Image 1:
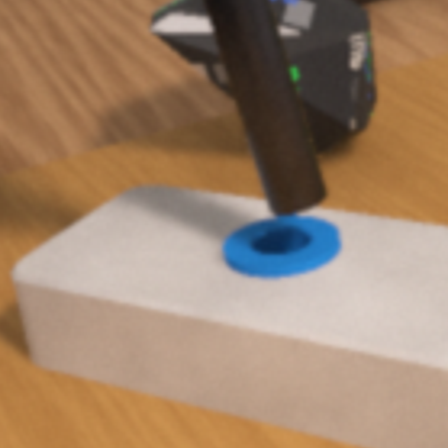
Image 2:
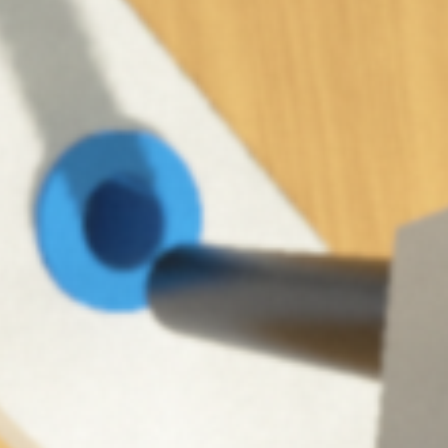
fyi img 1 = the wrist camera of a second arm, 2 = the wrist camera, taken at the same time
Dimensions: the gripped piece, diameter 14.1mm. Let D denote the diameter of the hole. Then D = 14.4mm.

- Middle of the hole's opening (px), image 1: (281, 240)
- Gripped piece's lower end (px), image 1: (298, 201)
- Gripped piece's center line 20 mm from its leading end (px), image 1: (274, 122)
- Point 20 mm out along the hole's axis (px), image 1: (271, 163)
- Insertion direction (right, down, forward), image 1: [0.13, 0.88, 0.46]
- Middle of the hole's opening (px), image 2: (125, 222)
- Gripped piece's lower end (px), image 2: (189, 289)
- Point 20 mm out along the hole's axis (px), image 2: (194, 232)
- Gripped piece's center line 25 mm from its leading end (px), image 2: (262, 301)
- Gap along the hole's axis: 13.1 mm
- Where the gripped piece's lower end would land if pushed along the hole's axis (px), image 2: (145, 280)
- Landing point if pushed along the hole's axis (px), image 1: (304, 252)
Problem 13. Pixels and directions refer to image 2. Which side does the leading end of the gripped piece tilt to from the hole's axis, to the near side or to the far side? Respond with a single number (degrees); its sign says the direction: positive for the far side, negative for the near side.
9
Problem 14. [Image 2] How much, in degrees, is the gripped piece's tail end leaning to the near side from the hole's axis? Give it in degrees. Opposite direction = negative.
9
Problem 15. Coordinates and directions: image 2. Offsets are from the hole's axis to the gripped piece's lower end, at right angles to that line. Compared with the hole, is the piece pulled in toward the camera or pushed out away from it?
Pushed out
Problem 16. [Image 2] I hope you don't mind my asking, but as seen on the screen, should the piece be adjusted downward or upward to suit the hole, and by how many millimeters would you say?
Upward, 8.2 mm
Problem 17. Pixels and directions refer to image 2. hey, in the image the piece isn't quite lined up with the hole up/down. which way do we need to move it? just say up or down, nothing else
up
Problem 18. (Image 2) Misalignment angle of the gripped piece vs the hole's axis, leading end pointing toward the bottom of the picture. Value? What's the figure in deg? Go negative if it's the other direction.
1
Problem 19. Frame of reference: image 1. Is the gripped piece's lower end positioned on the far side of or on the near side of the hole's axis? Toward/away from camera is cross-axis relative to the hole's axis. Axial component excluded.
Near side
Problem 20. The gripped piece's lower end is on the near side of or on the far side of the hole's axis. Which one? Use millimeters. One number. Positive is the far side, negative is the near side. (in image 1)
-8.2
